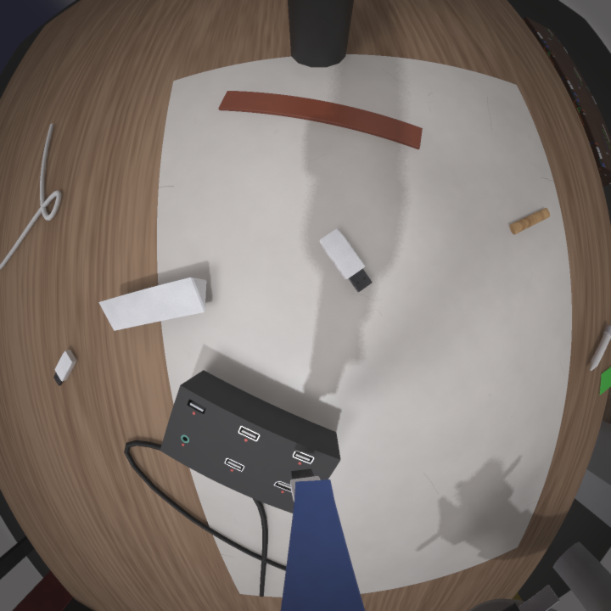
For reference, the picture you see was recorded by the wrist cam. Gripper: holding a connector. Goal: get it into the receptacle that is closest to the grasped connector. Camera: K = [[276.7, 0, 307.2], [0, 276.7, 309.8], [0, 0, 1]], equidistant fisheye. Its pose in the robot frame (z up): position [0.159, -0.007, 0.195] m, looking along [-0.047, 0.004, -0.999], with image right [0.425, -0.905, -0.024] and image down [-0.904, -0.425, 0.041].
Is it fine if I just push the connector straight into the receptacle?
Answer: No. Swing the connector's back end 11.2 degrees left and 5.6 degrees farther from the camera, pivoting on its tip. Turn it 28.2 degrees clockwise, as seen from its back end. Move the connector 2 mm closer to the camera. Then slide it straight in.
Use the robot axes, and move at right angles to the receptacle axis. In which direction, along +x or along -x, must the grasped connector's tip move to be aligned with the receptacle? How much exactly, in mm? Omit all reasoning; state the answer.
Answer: +x, 2 mm
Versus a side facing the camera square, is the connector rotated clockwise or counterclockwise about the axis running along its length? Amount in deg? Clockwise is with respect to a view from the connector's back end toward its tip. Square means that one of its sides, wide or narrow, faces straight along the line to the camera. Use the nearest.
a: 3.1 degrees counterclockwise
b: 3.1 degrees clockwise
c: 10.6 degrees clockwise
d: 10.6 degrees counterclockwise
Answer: c
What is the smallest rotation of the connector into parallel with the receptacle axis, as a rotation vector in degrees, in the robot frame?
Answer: [-8, -9, 0]
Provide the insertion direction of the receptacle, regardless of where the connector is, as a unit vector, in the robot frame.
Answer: [0.00, 0.00, -1.00]
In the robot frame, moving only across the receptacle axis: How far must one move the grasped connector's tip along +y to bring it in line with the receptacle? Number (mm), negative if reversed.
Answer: 0
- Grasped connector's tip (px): [301, 472]
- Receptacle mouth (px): [303, 457]
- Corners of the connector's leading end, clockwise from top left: [291, 470], [311, 468], [311, 474], [291, 477]
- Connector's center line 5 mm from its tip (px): [302, 476]
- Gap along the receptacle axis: 15 mm
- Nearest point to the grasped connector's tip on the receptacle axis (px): [302, 470]
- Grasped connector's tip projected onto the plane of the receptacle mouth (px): [302, 459]
